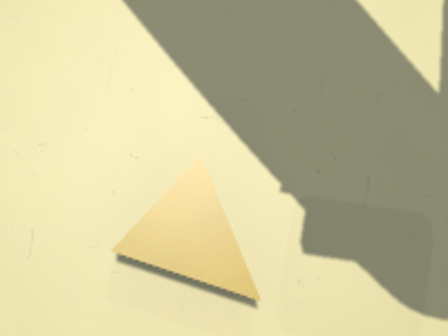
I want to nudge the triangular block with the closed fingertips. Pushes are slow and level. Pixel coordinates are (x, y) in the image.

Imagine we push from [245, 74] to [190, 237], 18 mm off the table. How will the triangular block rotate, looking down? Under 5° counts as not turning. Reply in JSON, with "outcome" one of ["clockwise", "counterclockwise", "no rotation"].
{"outcome": "counterclockwise"}
